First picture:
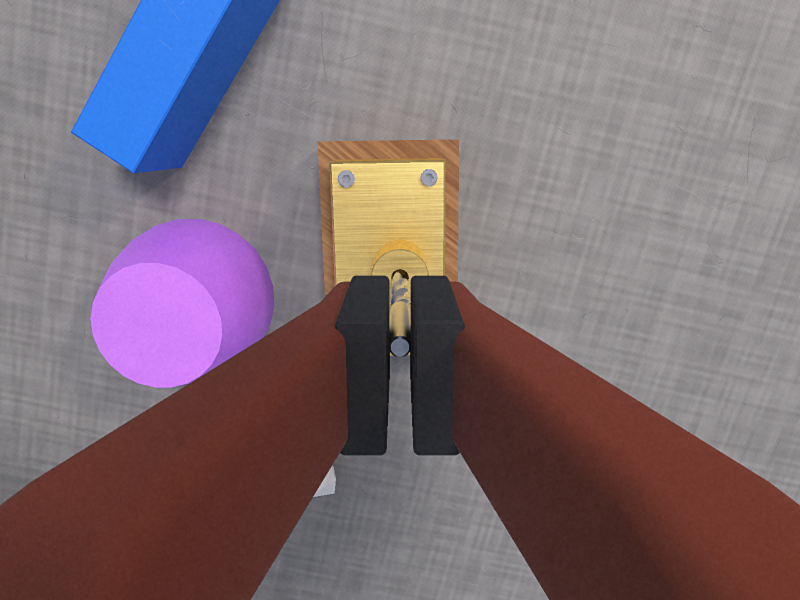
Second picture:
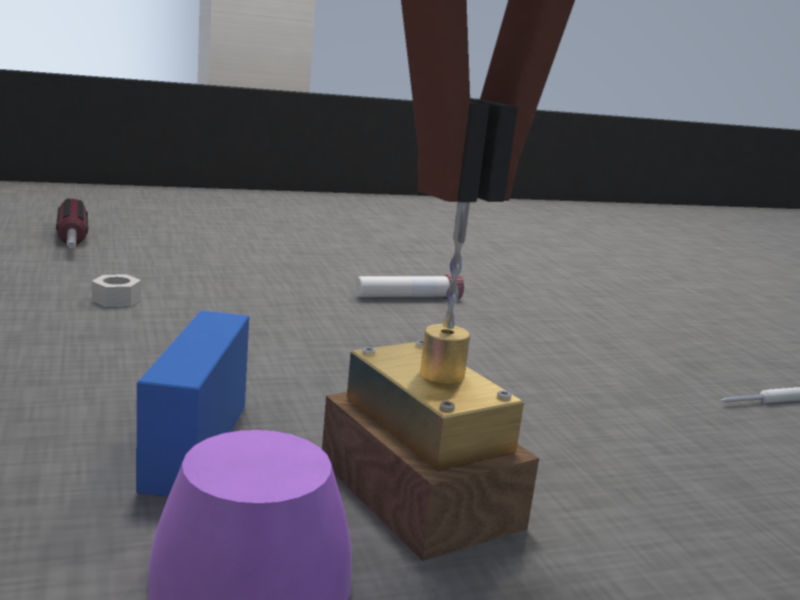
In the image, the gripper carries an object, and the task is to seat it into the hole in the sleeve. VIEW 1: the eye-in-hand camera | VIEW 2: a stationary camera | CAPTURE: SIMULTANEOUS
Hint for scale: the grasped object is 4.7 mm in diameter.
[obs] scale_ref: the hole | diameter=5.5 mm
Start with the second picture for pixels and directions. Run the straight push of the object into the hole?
Yes. It's lined up and straight, so guide it straight in.
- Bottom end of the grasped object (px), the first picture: [399, 279]
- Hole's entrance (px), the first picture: [399, 277]
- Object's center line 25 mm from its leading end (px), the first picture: [399, 299]
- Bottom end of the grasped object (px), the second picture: [448, 327]
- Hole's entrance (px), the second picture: [447, 331]
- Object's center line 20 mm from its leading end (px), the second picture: [454, 278]
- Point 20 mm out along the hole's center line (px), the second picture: [453, 282]
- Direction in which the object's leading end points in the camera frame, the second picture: [-0.10, 0.95, 0.30]
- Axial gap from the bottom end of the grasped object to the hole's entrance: 2 mm
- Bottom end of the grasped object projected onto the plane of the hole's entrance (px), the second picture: [447, 331]
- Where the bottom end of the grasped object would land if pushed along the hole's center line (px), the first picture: [400, 277]
